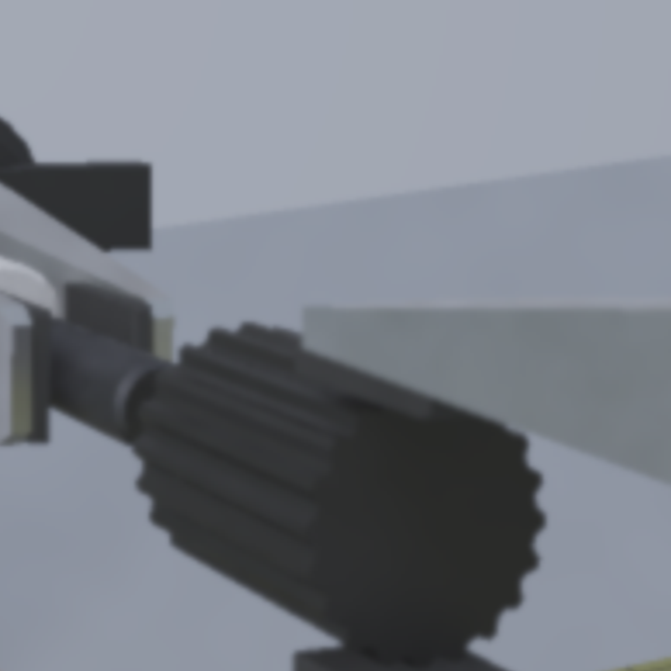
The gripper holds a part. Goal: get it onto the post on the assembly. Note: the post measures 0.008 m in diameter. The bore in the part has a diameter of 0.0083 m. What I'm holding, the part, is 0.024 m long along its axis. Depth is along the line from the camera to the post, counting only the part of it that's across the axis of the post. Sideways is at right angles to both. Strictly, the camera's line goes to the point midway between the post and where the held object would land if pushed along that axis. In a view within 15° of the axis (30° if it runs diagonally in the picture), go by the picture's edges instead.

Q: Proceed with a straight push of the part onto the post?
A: Yes. It's lined up and straight, so guide it straight on.
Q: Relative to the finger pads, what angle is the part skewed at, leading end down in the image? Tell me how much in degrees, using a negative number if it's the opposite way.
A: 0
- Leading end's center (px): (241, 444)
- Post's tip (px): (159, 408)
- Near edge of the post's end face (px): (127, 394)
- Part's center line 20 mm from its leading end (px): (394, 511)
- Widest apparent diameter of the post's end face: 81 px
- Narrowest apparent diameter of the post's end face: 70 px
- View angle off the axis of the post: 31 deg
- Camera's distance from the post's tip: 17.5 cm
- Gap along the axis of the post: 13.2 mm
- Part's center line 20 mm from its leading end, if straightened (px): (394, 511)
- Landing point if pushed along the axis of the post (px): (159, 408)
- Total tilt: 0 deg
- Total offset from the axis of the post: 0.0 mm
